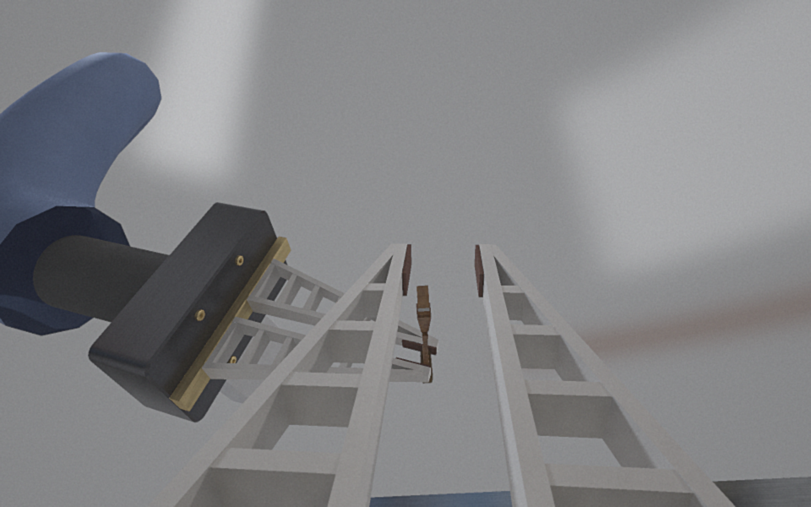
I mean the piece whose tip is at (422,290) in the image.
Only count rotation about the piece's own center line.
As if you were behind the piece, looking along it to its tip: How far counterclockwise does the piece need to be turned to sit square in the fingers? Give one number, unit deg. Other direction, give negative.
19.1

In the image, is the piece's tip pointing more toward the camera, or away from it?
toward

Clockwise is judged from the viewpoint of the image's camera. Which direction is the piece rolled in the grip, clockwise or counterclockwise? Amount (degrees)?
counterclockwise, 19.1 degrees
